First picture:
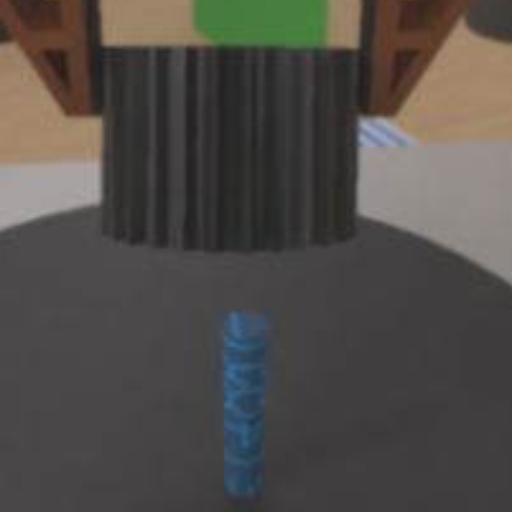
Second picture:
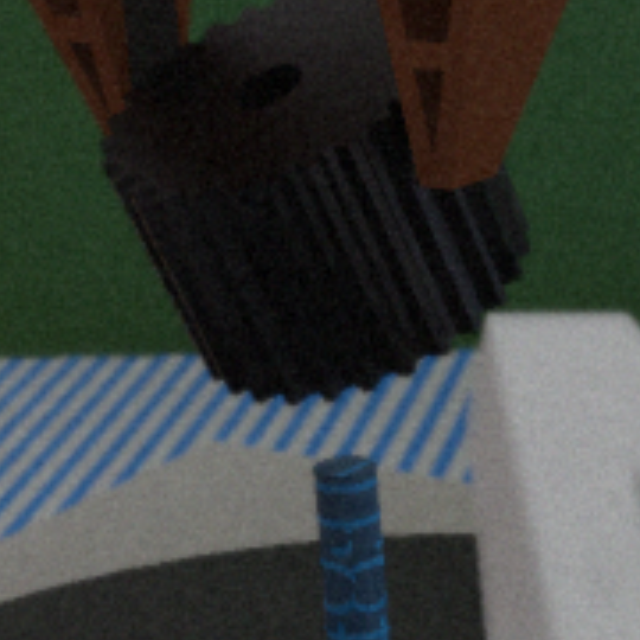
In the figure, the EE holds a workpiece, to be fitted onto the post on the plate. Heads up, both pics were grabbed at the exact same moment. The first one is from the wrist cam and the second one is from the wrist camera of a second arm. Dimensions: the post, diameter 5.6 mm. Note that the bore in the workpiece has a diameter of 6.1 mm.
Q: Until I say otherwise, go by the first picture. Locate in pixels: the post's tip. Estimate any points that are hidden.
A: x=245, y=325

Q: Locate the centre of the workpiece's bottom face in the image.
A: x=229, y=229

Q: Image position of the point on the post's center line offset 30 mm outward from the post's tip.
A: x=246, y=121

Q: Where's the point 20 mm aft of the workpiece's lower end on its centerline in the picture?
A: x=230, y=63

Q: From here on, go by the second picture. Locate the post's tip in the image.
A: x=344, y=465

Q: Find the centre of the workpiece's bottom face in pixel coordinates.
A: x=362, y=289

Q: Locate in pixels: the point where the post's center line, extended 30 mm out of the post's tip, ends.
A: x=319, y=135

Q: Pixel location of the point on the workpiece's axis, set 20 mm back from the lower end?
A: x=277, y=105

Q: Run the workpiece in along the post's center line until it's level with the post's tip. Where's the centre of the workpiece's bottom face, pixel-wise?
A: x=375, y=463

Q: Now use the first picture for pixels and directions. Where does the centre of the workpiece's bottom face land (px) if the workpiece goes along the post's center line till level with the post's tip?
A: x=229, y=334

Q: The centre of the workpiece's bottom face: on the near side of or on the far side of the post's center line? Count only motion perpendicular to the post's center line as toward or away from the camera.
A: near side

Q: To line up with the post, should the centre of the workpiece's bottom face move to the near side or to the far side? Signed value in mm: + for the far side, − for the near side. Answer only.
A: 1.8

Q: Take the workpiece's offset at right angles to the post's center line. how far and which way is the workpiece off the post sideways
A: 2.0 mm left

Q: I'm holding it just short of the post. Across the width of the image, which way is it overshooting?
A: To the left.

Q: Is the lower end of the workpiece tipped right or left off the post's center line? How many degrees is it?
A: 0°

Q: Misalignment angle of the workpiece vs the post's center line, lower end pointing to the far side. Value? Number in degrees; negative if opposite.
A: -25

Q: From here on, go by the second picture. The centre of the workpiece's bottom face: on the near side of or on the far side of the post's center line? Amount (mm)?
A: near side, 0.1 mm

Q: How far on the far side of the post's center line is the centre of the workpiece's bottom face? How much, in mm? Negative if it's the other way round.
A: -0.1

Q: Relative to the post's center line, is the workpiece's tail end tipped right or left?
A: left

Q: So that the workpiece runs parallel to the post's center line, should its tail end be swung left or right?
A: right
